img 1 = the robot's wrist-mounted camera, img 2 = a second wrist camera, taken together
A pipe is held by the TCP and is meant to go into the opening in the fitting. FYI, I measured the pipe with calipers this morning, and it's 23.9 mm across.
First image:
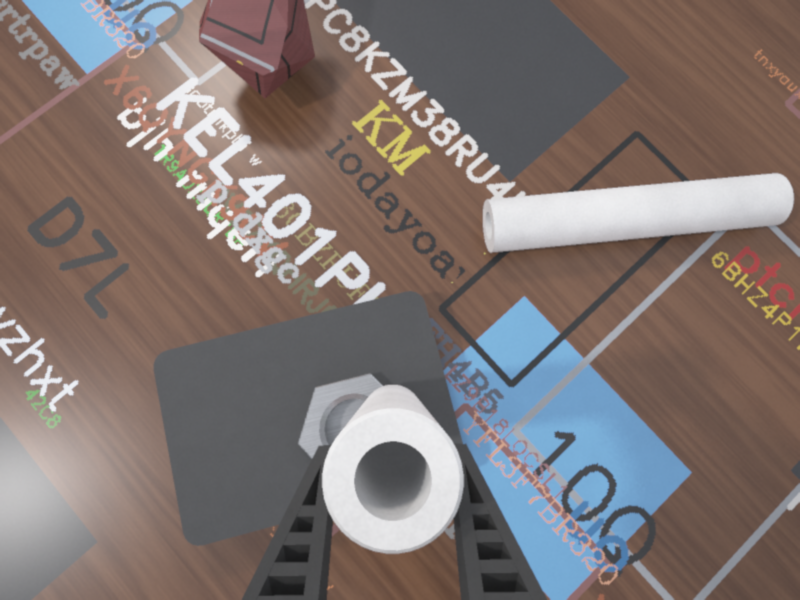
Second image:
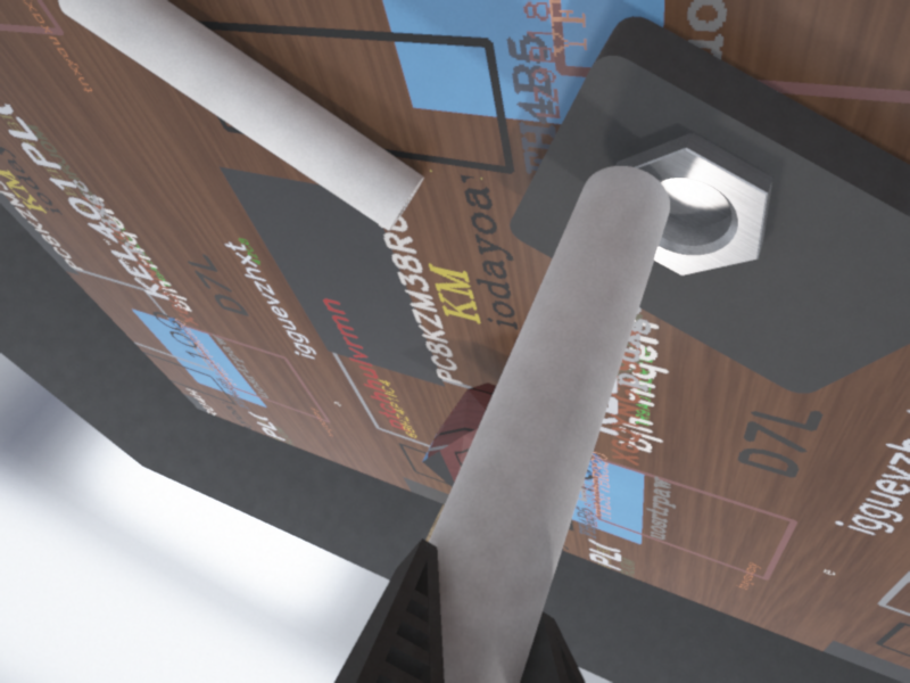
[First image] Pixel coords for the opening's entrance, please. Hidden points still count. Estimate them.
[354, 428]
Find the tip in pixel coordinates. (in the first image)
[392, 414]
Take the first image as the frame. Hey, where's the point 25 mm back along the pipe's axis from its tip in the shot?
[392, 420]
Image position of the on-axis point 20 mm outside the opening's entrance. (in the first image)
[352, 430]
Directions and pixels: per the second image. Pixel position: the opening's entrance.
[683, 218]
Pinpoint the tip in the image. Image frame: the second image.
[625, 202]
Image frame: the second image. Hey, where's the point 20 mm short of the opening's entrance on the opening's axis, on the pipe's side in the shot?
[663, 270]
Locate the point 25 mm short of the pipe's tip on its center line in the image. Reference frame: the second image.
[601, 266]
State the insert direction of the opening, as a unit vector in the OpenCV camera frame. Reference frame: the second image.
[0.43, -0.77, 0.48]
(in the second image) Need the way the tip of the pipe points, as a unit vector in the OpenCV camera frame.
[0.38, -0.75, 0.54]
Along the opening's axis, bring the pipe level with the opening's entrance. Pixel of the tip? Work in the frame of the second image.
[629, 193]
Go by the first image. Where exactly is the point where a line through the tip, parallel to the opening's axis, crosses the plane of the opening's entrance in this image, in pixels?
[392, 414]
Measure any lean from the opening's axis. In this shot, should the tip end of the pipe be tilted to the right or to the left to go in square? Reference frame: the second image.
It should be tilted to the right.
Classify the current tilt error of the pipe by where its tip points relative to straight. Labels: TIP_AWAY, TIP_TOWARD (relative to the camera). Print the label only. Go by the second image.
TIP_AWAY
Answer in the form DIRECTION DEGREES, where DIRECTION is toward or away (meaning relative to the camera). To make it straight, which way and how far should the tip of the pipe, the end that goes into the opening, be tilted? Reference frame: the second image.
toward 3.4
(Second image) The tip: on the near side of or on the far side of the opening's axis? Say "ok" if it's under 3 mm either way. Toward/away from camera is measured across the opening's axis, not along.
ok
